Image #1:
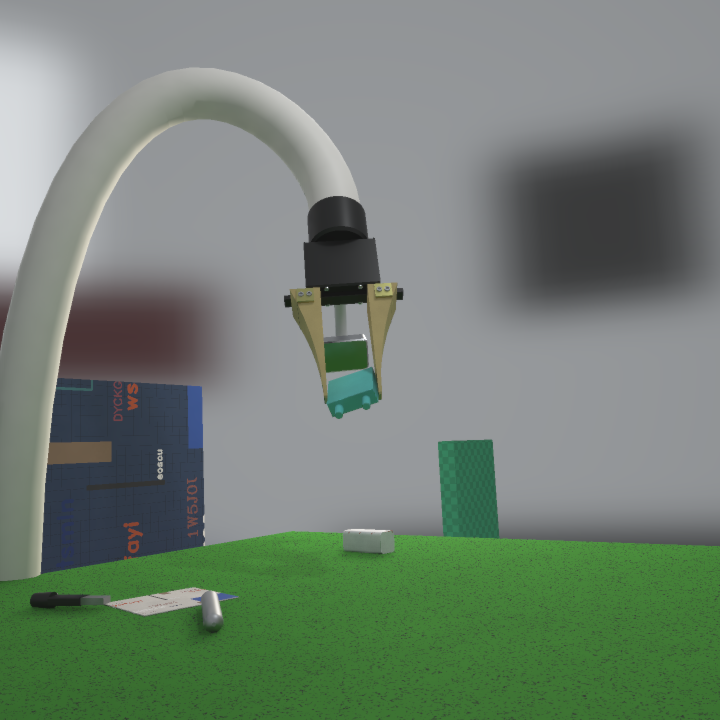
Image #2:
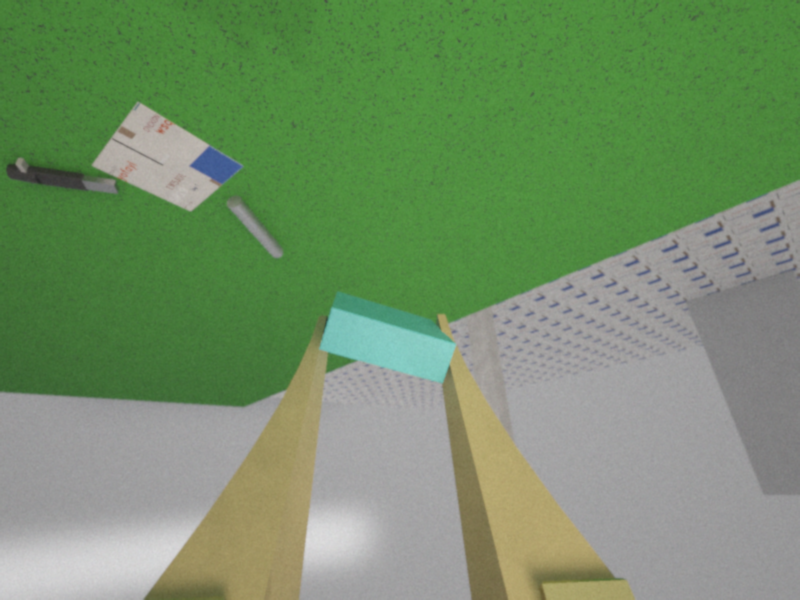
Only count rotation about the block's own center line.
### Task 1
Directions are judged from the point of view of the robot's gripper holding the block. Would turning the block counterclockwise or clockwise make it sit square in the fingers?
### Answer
Counterclockwise
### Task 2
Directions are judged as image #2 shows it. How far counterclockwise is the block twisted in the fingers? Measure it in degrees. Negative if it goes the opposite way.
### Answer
-18
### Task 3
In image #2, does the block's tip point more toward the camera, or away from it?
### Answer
Away
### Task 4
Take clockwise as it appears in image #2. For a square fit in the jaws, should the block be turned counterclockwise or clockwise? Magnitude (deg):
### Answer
Counterclockwise, 18°
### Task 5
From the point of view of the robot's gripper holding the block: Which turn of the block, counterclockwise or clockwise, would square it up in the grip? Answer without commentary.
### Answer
Counterclockwise
